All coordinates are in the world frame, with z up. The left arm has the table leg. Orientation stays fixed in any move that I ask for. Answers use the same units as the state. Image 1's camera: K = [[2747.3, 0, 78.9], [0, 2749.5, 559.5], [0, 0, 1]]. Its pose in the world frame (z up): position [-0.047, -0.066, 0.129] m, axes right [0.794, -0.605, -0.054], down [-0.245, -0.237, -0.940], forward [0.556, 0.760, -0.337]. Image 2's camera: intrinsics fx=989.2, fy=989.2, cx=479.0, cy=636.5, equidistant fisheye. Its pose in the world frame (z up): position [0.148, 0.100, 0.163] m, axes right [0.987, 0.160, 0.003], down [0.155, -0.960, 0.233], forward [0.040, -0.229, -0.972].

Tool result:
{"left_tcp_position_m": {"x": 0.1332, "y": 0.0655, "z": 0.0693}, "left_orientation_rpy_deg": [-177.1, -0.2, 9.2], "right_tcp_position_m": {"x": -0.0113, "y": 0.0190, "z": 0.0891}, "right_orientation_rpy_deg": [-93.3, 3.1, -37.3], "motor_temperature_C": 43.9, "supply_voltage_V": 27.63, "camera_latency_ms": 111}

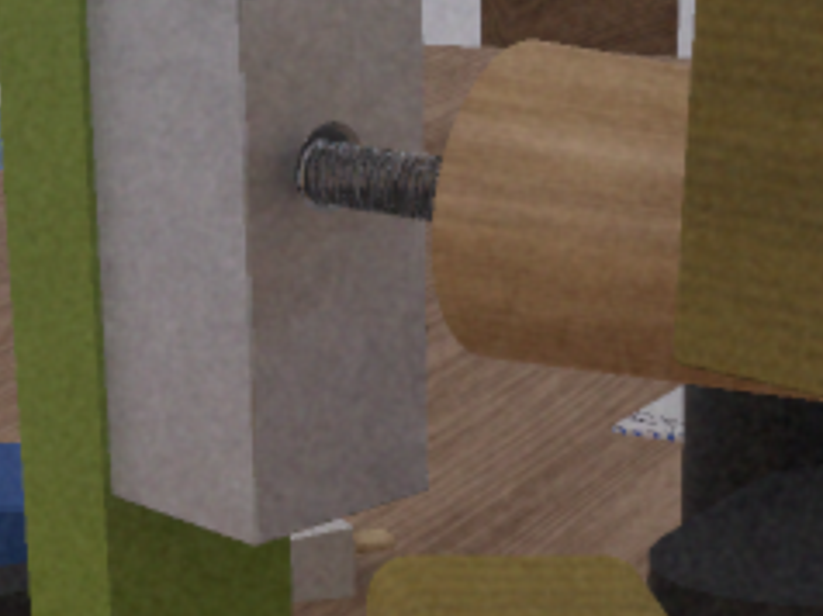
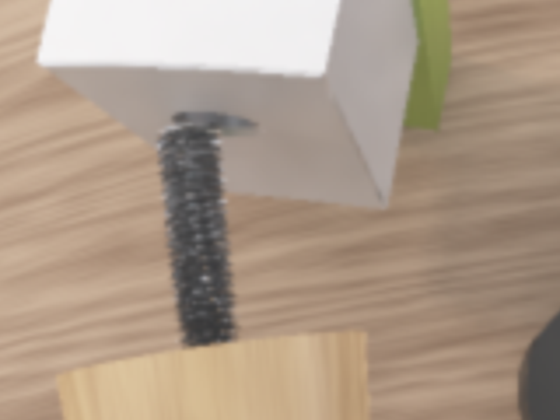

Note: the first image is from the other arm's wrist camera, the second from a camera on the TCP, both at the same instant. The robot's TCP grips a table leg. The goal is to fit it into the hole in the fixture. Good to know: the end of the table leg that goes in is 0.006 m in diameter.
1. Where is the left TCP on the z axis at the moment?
0.0693 m
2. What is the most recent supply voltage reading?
27.63 V
